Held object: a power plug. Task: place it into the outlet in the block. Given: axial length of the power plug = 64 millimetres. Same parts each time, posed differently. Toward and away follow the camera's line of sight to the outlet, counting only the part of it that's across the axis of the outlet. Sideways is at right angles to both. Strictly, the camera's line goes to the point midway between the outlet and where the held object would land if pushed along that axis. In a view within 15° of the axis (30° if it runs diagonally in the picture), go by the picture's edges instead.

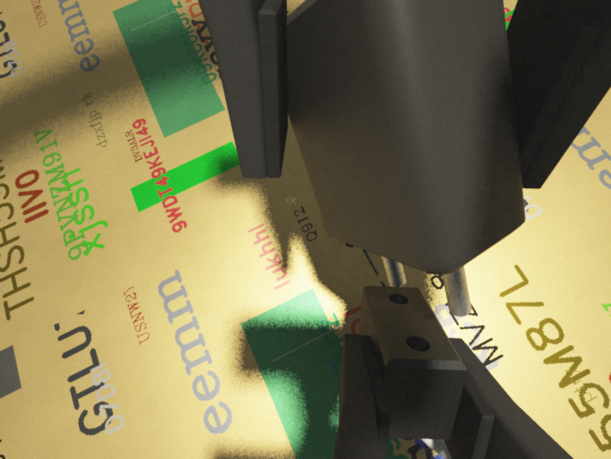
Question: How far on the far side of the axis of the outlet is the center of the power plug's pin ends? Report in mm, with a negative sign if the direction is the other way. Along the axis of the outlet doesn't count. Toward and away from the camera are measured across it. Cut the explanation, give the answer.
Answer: -4
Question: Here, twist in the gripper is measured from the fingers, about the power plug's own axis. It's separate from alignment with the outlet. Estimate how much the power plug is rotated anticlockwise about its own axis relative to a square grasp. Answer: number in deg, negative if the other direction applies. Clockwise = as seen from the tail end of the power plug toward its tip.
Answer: 30
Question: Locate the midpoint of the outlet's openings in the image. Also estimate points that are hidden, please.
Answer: (407, 318)

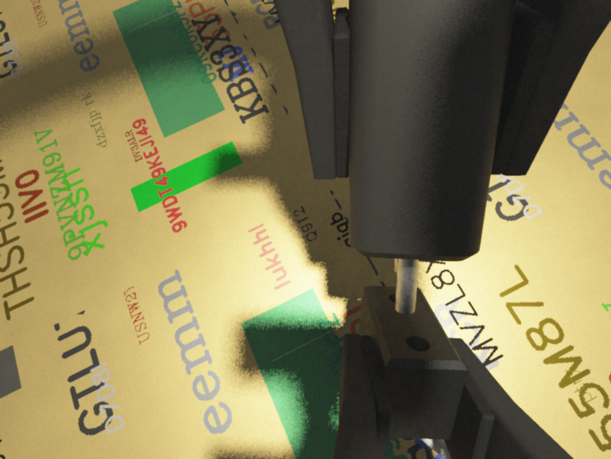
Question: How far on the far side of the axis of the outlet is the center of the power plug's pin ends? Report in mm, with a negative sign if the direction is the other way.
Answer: 1
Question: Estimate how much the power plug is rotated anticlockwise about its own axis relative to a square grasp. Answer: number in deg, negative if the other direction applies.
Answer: -7
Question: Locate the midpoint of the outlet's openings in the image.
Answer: (407, 318)

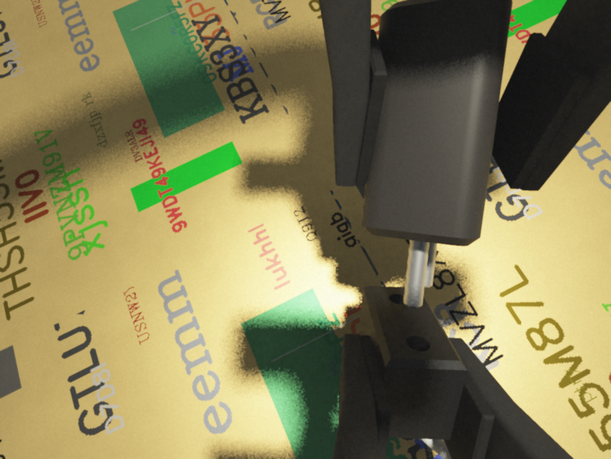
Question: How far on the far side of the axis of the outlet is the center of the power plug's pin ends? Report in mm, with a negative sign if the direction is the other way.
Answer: 5
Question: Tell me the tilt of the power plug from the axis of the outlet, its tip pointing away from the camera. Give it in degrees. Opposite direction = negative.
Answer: -12
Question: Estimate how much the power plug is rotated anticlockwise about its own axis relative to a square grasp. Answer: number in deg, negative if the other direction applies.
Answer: -26
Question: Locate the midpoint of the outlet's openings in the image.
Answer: (407, 318)

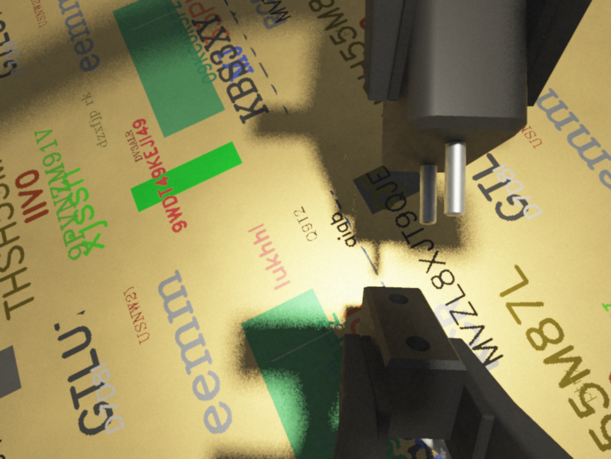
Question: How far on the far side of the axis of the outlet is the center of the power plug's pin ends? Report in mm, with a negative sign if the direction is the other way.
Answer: 9
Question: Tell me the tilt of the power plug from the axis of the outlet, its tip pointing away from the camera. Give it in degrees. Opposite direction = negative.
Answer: -24
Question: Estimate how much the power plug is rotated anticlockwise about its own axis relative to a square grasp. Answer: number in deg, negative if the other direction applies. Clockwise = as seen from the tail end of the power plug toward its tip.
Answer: 0
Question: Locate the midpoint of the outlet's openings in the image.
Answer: (407, 318)

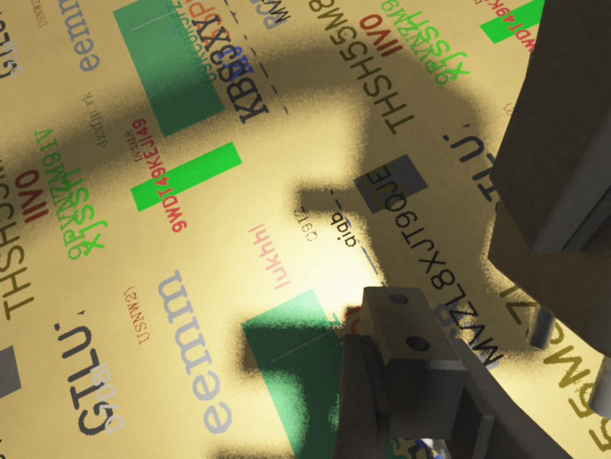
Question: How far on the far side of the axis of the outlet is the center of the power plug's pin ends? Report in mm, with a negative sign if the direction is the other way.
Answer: -1
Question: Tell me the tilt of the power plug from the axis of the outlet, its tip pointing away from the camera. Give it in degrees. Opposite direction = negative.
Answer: -2
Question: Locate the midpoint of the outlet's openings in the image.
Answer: (407, 318)

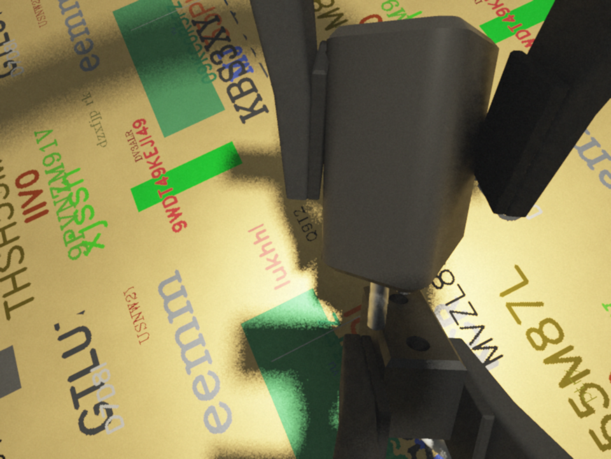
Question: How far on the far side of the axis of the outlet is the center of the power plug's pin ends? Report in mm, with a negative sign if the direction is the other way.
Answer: 3
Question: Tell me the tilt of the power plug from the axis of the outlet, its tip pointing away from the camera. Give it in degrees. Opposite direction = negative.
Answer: 2
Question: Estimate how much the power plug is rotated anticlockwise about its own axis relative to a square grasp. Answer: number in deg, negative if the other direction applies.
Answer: -30
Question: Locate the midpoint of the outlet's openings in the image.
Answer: (407, 318)

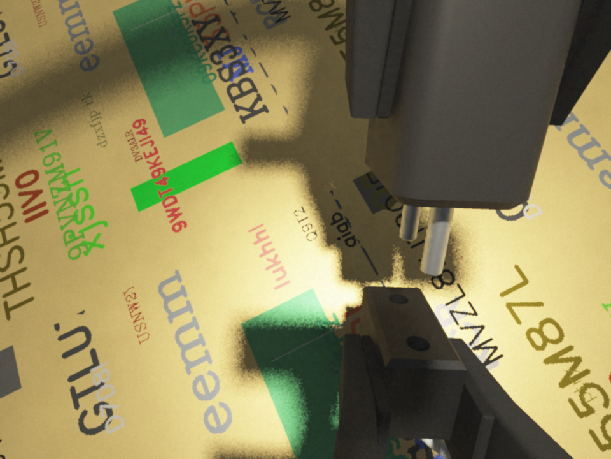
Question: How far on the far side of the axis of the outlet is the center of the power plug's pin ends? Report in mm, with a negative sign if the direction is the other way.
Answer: 0
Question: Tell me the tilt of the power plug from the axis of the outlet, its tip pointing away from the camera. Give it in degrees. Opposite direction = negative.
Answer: 0
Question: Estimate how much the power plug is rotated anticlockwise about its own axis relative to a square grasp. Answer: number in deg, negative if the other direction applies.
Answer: 0
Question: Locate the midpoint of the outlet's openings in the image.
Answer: (407, 318)

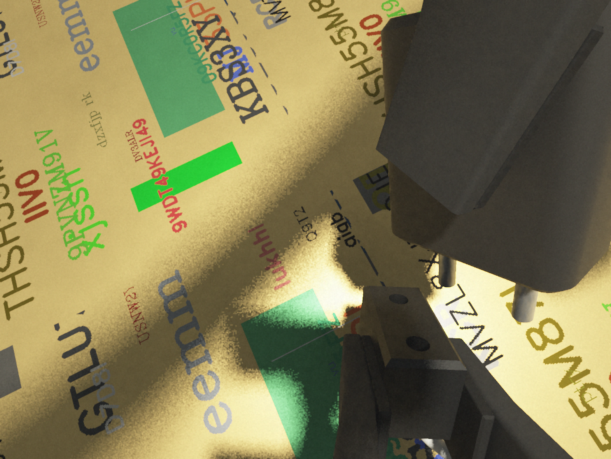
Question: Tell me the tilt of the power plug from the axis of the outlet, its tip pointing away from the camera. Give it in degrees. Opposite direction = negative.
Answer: 11
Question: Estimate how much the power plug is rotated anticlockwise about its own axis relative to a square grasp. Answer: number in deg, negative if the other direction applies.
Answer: 4
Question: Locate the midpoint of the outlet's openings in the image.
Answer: (407, 318)
